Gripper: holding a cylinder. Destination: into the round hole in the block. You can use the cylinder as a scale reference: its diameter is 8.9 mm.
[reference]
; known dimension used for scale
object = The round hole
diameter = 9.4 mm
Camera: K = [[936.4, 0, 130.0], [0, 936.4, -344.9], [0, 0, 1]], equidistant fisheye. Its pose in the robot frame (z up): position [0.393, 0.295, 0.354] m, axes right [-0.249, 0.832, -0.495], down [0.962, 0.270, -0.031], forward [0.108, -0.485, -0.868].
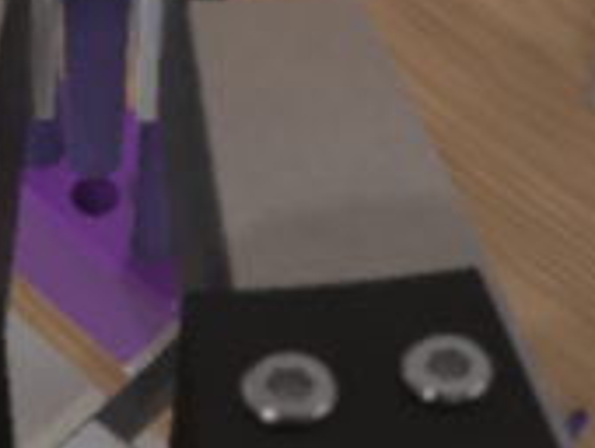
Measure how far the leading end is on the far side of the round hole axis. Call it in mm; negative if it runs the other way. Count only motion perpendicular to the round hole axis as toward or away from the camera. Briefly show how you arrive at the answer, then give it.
Leading end at (94, 157), round hole at (95, 195)
Gap along the axis ≈ 29.7 mm
Pushed straight in, it lands at (93, 241)
Its miss has a component of 46.2 px closer to the camera
Scale that way ≈ 4.49 px/mm
Offset = 46.2 / 4.49 = 10.3 mm
So: -10.3
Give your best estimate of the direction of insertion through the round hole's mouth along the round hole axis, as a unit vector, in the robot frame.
[0.92, 0.00, -0.39]
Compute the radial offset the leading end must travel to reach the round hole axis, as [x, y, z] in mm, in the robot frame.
[-3.4, -5.6, -7.9]
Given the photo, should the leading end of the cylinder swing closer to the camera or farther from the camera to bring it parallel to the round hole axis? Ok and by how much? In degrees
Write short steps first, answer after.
Leading end at (94, 157)
30 mm back along its center line: (95, 38)
If it were straight, that would be at (95, 38)
The difference has a component of 0.0 px farther from the camera
At about 5.51 px/mm, that's 0.0 / 5.51 = 0.0 mm
Its tail end leans asin(0.0 / 30) = 0° that way
So: 0°
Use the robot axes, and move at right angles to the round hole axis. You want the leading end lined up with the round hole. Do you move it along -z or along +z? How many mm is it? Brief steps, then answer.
Move right ≈ 0.3 mm, along [-0.22, 0.82, -0.52]
Move farther from the camera ≈ 10.3 mm, along [-0.33, -0.57, -0.76]
z: 0.3 × -0.52 + 10.3 × -0.76 = -8.0 mm
So: -z, 8.0 mm
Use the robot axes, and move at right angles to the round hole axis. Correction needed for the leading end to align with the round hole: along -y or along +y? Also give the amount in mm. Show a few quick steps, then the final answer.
Move right ≈ 0.3 mm, along [-0.22, 0.82, -0.52]
Move farther from the camera ≈ 10.3 mm, along [-0.33, -0.57, -0.76]
y: 0.3 × 0.82 + 10.3 × -0.57 = -5.6 mm
So: -y, 5.6 mm
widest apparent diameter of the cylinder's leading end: 50 px
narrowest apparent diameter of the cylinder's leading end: 40 px
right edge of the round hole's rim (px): (120, 196)
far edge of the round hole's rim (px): (95, 175)
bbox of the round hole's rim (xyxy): [70, 175, 120, 216]
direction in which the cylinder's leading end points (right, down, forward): [-0.03, 0.90, 0.44]
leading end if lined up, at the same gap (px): (96, 106)
